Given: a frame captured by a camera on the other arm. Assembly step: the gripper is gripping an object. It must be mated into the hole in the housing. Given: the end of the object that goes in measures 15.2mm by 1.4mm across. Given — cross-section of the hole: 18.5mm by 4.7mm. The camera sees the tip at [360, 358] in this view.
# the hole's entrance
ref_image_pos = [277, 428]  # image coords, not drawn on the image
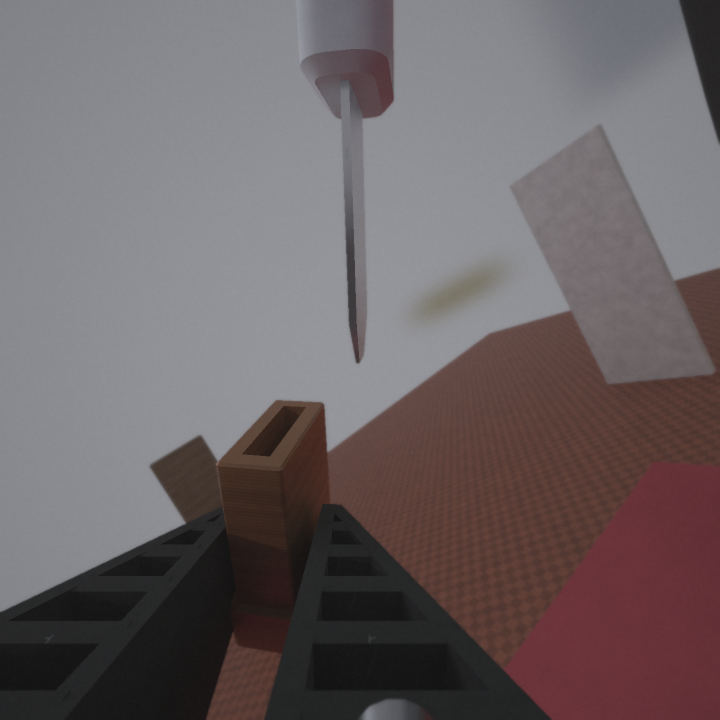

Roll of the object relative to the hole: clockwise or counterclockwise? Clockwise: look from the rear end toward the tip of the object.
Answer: Counterclockwise

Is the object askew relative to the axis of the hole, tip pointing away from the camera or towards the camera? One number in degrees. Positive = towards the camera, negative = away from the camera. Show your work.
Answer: If it were straight, the object would be seen about 72° from end-on
It's seen about 76° from end-on
Its rear end leans 76 - 72 = 4° away from the camera, so its tip points towards the camera
Answer: 4

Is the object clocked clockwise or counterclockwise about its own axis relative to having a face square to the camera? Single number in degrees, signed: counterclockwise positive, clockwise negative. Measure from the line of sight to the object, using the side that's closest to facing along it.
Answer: -8

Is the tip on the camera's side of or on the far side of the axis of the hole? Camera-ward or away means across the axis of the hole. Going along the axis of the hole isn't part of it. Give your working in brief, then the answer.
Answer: Tip at [360, 358], hole at [277, 428]
Gap along the axis ≈ 9.5 mm
Pushed straight in, it lands at [361, 404]
Its miss has a component of 17.3 px away from the camera
Scale that way ≈ 2.28 px/mm
Offset = 17.3 / 2.28 = 7.6 mm
Answer: Far side
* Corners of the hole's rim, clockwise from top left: [283, 405], [306, 407], [269, 456], [241, 454]
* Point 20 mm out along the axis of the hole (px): [266, 317]
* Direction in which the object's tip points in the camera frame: [0.03, 0.97, 0.25]
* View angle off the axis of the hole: 63°
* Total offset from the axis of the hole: 17.7 mm
